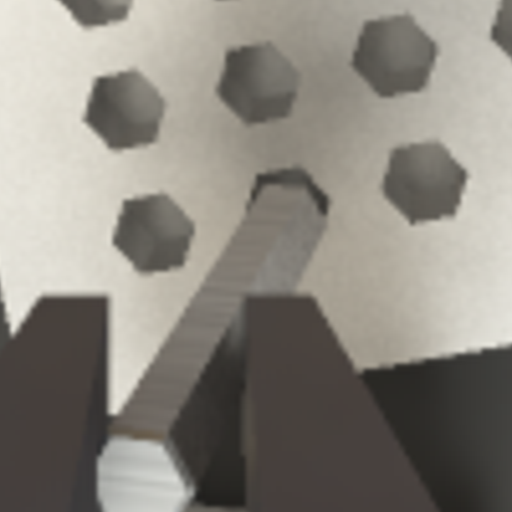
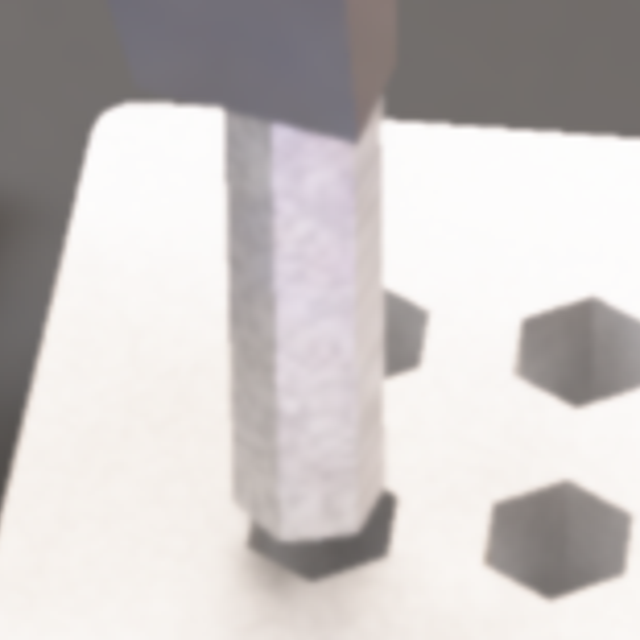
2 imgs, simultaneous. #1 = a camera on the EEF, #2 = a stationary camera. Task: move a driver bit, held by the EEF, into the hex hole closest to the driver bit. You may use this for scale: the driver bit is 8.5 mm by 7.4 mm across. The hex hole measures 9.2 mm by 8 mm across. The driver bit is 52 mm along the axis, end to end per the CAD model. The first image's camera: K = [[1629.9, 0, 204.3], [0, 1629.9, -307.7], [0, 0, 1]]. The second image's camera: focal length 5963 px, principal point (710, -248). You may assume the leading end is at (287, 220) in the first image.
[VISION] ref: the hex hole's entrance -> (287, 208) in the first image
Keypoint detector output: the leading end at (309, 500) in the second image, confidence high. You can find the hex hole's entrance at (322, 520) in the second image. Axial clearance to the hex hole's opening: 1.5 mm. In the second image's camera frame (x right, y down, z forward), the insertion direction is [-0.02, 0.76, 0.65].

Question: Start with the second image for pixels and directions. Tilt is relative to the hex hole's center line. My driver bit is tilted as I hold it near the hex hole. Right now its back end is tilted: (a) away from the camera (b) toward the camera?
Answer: a

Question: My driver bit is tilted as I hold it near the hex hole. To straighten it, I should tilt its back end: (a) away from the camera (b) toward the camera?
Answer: b

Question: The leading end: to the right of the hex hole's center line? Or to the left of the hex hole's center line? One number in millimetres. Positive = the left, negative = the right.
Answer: +0.7

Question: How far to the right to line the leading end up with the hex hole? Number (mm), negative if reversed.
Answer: +0.7
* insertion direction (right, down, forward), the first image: [0.14, -0.01, 0.99]
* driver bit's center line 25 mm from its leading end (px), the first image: (228, 322)
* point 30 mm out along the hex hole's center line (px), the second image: (308, 132)

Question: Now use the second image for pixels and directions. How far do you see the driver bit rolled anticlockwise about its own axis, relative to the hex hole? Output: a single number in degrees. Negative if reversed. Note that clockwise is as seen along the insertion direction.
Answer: -13

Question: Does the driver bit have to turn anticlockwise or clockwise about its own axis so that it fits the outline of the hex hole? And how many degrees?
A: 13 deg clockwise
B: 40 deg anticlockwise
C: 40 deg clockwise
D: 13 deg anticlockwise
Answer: D
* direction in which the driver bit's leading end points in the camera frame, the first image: [0.25, -0.04, 0.97]
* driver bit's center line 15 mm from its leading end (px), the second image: (305, 288)
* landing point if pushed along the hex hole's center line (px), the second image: (309, 518)
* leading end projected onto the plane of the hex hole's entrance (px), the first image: (288, 215)

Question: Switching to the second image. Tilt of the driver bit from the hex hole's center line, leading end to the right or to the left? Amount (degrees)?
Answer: 1 deg left
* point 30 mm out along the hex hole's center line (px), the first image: (257, 323)

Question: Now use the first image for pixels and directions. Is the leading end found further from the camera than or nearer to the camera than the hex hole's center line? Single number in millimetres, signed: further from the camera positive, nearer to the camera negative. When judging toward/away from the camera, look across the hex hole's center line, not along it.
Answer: +0.7

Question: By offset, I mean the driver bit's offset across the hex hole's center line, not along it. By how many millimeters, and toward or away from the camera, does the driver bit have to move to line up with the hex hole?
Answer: 0.7 mm toward the camera.
